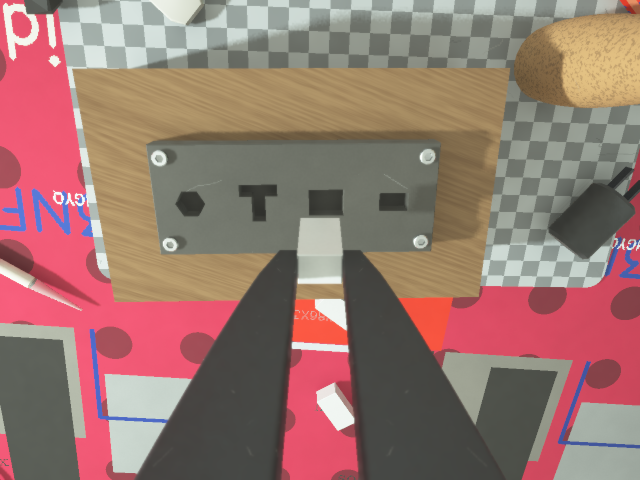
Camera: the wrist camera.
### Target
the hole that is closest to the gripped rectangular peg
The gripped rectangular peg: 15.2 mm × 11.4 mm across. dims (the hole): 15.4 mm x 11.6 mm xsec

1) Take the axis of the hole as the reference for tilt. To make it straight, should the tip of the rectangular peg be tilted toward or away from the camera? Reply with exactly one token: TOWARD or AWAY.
AWAY
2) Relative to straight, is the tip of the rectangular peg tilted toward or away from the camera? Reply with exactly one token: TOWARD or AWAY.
TOWARD
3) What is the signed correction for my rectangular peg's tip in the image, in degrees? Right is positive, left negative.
-2.2°
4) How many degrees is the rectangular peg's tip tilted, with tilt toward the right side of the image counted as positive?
2.2°
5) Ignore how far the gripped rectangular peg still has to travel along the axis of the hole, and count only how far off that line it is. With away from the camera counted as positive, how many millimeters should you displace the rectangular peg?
-4.9 mm
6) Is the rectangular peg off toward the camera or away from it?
away
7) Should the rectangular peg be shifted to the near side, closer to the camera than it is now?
Yes
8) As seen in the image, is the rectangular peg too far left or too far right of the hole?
Too far left
